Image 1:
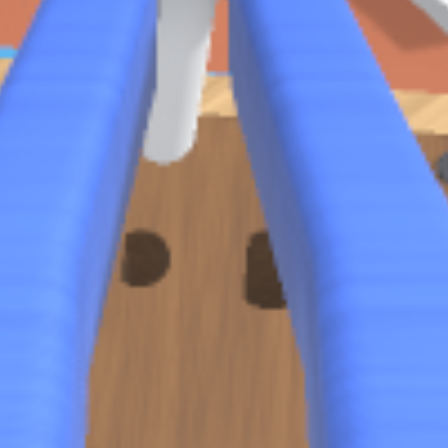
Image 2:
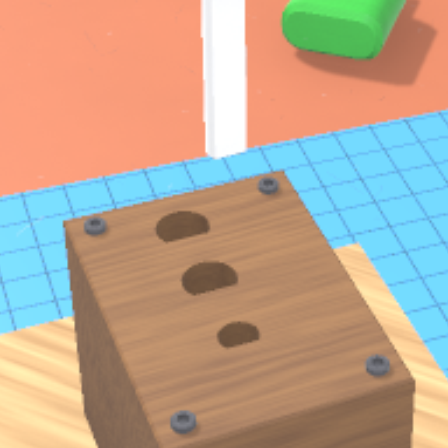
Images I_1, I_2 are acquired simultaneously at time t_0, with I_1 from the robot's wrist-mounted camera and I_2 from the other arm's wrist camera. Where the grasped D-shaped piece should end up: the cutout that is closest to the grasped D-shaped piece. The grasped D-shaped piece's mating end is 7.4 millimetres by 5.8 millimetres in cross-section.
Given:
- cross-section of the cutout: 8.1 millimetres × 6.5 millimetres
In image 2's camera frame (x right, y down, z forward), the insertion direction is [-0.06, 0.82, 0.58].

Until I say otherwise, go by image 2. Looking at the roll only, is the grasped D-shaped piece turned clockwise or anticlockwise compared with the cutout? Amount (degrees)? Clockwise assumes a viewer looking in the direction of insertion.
anticlockwise, 6°
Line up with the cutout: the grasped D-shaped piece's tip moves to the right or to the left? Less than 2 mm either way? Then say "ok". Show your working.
Bottom at (226, 150), cutout at (238, 335)
Gap along the axis ≈ 41.7 mm
Pushed straight in, it lands at (232, 323)
Its miss has a component of 6.5 px to the left
Scale that way ≈ 5.19 px/mm
Offset = 6.5 / 5.19 = 1.3 mm
=> ok
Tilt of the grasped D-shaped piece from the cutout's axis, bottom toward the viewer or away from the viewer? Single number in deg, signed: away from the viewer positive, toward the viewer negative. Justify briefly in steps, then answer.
If it were straight, the grasped D-shaped piece would be seen about 54° from end-on
It's seen about 58° from end-on
Its back end leans 58 - 54 = 4° away from the viewer, so its bottom points toward the viewer
=> -4
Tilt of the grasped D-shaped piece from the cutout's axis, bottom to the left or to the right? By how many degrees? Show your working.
Bottom at (226, 150)
20 mm back along its center line: (224, 52)
If it were straight, that would be at (223, 56)
The difference has a component of 1.4 px to the right
At about 5.84 px/mm, that's 1.4 / 5.84 = 0.2 mm
Its back end leans asin(0.2 / 20) = 1° that way, so its bottom points to the left
=> left, 1°
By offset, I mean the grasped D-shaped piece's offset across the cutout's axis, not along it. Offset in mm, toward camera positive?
-3.4 mm
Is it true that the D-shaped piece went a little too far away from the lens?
Yes
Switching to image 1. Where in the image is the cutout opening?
(140, 258)
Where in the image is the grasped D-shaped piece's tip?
(162, 134)
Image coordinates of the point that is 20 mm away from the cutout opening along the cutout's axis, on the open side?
(136, 203)
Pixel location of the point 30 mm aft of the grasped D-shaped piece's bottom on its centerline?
(175, 21)
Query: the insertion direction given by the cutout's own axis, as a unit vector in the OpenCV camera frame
[-0.01, 0.49, 0.87]
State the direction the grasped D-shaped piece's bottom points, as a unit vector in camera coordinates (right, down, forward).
[-0.07, 0.45, 0.89]
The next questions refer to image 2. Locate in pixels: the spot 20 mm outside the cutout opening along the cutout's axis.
(236, 255)
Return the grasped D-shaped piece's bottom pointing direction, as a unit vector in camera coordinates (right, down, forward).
[-0.07, 0.85, 0.52]
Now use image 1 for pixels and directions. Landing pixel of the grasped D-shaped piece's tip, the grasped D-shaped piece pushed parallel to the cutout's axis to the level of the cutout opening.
(167, 259)
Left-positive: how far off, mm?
-3.6 mm
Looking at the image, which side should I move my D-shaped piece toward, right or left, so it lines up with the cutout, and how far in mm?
Left, 3.6 mm
